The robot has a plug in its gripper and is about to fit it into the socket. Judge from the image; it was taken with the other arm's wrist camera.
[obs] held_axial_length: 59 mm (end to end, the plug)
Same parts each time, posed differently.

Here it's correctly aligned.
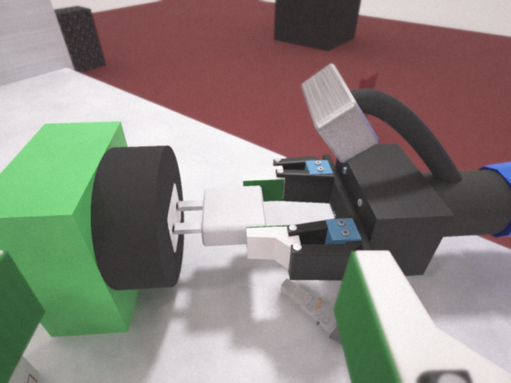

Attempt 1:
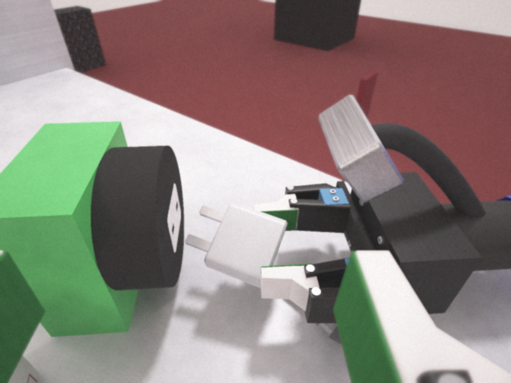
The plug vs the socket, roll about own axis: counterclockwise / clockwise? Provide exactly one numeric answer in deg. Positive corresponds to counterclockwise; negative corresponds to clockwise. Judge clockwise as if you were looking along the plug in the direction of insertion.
25

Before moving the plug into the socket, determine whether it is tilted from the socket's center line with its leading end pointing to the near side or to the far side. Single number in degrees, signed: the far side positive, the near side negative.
12

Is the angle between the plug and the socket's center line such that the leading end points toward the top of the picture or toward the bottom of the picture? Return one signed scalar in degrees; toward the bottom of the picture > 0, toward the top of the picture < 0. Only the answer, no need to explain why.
-22

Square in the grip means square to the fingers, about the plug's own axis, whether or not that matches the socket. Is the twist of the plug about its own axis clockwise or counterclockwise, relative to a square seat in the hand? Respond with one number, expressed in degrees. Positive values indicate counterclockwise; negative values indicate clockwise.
27
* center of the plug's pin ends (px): [194, 224]
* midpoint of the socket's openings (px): [175, 217]

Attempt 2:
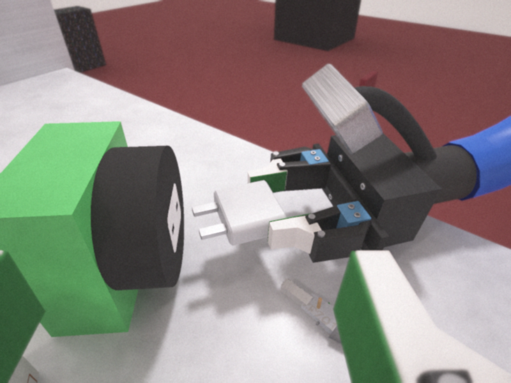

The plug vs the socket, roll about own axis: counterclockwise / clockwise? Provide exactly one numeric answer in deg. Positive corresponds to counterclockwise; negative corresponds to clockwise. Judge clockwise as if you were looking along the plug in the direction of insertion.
3

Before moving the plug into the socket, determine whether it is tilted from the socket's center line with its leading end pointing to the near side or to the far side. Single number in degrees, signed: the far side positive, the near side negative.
-13

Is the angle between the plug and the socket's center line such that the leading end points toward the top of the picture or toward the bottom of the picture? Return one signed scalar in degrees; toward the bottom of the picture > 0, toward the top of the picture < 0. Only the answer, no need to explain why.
10

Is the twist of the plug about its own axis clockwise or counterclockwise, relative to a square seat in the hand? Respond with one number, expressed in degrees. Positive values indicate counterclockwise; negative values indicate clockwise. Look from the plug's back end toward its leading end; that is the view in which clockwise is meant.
0
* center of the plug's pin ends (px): [196, 223]
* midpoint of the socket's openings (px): [175, 217]

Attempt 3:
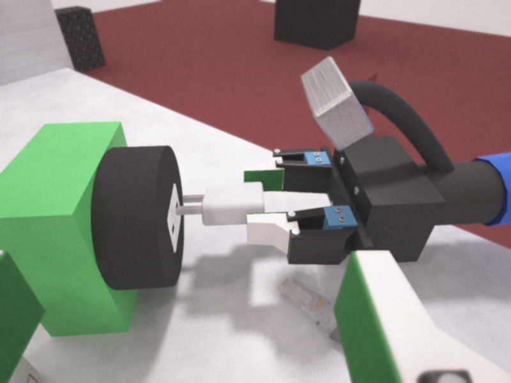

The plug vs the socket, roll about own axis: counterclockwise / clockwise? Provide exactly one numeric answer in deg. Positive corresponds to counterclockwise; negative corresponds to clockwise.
-20

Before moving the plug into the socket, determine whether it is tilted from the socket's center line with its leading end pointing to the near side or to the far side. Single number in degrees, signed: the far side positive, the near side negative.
3

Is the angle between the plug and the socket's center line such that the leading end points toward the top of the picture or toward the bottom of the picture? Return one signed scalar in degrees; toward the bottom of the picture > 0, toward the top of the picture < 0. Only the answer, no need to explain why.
0

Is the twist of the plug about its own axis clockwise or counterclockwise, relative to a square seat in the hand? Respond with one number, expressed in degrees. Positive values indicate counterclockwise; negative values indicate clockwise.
-20
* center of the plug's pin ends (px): [179, 204]
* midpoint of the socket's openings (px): [175, 217]

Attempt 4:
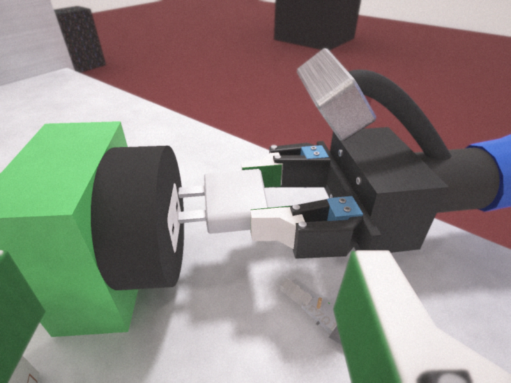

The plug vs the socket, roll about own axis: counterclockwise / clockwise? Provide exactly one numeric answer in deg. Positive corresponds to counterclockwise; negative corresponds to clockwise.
9

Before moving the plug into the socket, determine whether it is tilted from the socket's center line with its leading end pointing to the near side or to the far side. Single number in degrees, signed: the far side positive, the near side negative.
-3

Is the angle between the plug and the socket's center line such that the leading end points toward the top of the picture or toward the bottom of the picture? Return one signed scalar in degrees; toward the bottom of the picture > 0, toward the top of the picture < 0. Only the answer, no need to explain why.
3

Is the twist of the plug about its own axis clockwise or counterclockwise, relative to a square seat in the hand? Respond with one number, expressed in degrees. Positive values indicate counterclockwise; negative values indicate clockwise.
10
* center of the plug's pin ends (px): [178, 204]
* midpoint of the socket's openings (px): [175, 217]

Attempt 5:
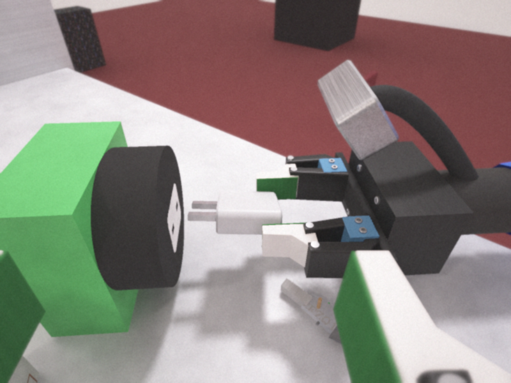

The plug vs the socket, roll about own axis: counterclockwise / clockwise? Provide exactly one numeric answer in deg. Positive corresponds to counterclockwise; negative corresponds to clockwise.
-22

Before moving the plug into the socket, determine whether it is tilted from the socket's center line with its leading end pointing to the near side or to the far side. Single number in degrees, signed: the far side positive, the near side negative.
-1

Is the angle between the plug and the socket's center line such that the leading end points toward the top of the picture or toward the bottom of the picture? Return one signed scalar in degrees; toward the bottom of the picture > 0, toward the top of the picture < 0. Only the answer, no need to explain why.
-4

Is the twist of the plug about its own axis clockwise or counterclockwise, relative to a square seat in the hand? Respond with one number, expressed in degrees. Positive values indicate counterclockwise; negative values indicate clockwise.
-22
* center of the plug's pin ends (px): [190, 210]
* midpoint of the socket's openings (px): [175, 217]

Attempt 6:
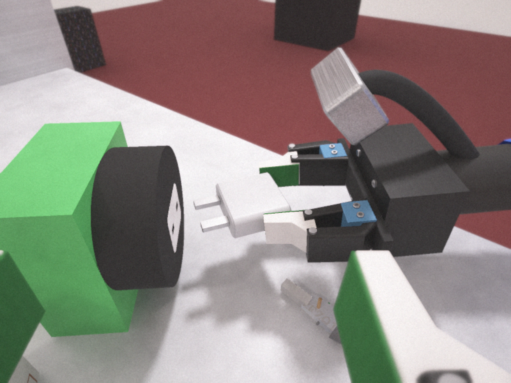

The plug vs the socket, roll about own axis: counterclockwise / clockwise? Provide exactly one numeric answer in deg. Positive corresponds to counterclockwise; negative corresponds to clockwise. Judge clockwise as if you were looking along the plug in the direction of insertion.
1

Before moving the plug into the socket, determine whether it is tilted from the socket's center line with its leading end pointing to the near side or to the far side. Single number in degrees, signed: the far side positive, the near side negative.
-12

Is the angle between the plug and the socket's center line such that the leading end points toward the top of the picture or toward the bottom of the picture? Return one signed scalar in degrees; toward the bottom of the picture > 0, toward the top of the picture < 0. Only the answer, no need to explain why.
10

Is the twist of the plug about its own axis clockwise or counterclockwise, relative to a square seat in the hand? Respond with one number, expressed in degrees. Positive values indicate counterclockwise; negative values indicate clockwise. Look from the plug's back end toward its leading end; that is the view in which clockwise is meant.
0
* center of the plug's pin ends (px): [197, 215]
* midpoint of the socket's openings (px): [175, 217]

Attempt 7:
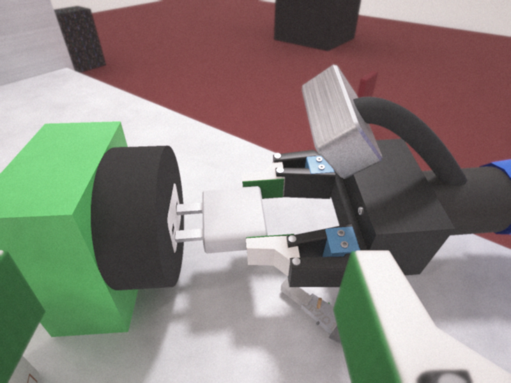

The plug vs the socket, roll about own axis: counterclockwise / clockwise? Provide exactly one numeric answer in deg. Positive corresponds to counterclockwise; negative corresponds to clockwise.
10

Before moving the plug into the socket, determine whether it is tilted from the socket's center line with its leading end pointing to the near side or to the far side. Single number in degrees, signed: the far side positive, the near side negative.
-2

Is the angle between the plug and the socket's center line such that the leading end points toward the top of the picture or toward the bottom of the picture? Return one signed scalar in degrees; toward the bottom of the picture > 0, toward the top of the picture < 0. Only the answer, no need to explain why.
2

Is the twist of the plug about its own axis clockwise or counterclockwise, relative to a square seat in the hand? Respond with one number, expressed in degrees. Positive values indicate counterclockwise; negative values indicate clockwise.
0
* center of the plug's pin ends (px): [175, 222]
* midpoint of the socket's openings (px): [175, 217]
